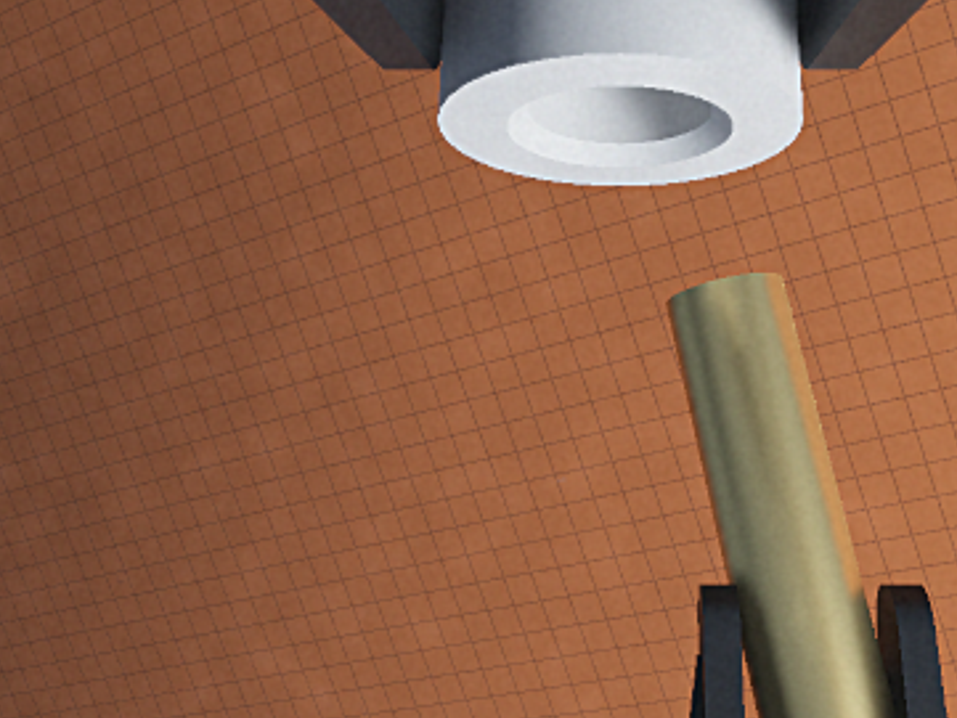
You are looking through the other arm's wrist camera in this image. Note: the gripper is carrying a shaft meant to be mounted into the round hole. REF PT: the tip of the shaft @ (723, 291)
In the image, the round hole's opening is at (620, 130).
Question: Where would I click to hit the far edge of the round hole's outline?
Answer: (625, 161)
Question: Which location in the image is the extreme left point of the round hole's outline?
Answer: (528, 133)
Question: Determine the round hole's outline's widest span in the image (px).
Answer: 185 px
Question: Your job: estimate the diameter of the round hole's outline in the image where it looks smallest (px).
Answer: 66 px
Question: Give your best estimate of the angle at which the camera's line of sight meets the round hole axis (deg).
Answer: 69.2°
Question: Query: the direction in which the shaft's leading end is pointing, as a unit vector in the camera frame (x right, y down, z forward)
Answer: [-0.20, -0.93, 0.31]
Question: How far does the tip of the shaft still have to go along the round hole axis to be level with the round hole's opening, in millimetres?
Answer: 4.1 mm
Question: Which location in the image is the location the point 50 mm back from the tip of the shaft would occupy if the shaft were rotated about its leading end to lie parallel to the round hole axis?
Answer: (735, 691)
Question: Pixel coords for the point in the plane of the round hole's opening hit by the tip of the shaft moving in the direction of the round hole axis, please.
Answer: (722, 261)
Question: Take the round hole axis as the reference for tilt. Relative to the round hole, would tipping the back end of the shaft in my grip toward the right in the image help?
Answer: No
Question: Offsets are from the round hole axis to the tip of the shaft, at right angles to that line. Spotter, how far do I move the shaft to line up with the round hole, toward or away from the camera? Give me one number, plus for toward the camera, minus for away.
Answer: +51.5 mm
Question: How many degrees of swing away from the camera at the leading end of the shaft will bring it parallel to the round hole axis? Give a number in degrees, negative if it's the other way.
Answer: -0.9
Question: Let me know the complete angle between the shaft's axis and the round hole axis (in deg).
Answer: 11.6°
